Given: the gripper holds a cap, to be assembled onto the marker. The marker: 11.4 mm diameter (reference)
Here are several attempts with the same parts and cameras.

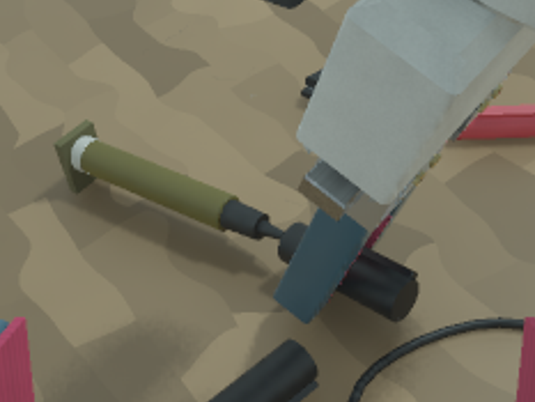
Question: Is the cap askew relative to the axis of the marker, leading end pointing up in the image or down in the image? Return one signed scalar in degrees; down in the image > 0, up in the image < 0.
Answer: -4.3

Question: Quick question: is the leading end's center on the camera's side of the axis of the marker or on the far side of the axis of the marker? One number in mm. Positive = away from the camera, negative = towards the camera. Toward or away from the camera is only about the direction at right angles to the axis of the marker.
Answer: 1.4

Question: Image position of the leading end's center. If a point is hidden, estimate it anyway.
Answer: x=291, y=241

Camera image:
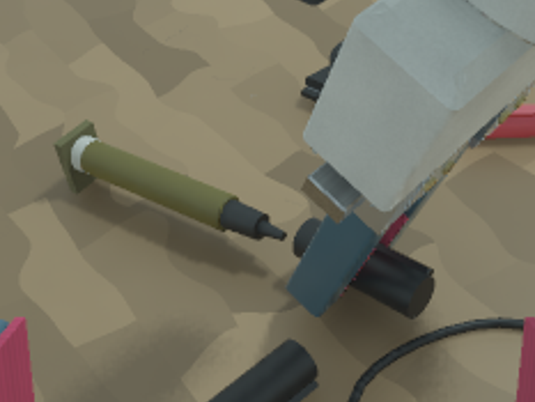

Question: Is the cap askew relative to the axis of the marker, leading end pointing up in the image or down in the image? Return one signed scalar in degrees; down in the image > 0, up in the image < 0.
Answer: -4.6

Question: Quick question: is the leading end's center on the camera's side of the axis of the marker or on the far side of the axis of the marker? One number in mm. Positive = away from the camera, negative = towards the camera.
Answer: 3.4

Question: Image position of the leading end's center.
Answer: x=306, y=237

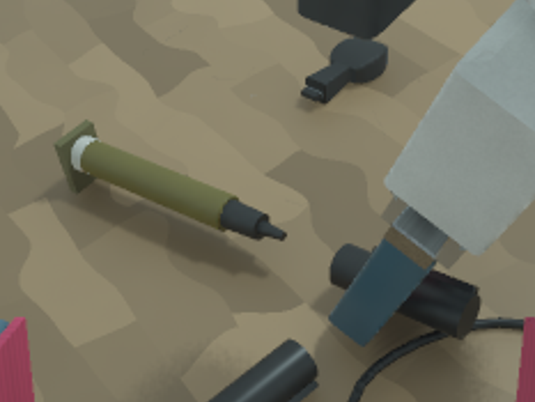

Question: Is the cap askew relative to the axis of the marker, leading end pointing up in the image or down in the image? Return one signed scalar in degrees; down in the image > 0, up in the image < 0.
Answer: 0.0

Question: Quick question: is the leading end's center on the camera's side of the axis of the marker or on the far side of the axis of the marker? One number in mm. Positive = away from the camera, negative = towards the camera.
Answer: 3.9

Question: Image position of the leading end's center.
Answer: x=341, y=264

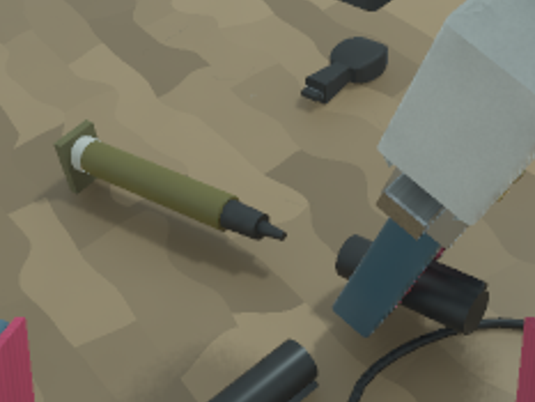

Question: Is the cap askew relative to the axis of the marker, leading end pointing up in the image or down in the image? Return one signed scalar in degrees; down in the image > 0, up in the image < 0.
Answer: -1.7

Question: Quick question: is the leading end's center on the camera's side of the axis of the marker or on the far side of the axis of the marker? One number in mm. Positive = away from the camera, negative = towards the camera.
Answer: 0.8

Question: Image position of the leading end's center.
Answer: x=348, y=255

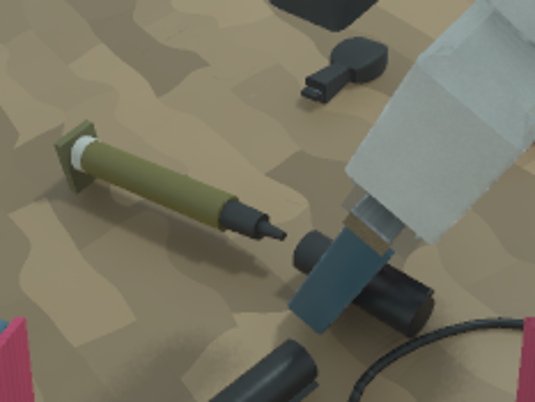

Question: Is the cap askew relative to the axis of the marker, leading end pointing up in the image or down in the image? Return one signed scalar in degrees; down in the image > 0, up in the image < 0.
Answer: -7.2

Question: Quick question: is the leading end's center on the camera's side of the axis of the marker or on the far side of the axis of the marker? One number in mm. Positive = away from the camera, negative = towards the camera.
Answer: 2.7

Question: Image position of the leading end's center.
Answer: x=306, y=249

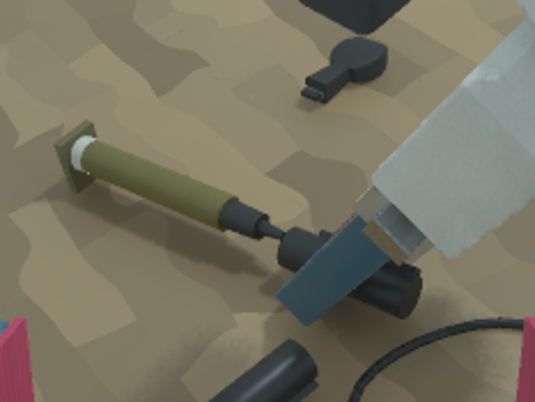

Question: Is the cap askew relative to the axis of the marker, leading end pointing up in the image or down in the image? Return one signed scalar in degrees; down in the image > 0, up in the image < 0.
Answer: 0.0

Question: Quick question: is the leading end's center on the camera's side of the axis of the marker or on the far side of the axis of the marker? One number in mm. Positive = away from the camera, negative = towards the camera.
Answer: 1.7

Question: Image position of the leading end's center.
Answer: x=289, y=246

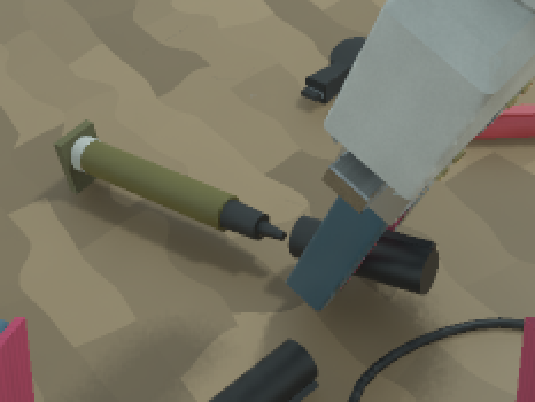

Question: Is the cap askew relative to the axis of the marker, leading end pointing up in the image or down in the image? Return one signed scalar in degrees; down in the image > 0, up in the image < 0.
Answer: 6.0

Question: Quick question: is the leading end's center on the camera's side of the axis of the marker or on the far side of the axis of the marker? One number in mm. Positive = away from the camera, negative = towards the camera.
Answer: 0.6

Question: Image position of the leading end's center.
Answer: x=299, y=236

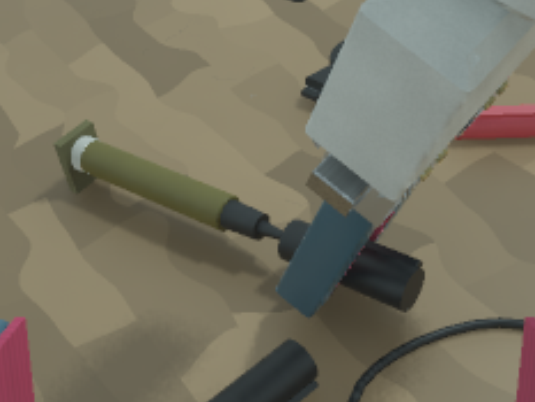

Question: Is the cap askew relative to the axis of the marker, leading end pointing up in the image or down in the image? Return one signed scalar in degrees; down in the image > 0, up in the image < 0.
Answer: 0.0

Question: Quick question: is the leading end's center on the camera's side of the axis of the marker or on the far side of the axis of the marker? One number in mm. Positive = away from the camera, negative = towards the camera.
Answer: 0.0

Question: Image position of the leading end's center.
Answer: x=290, y=239
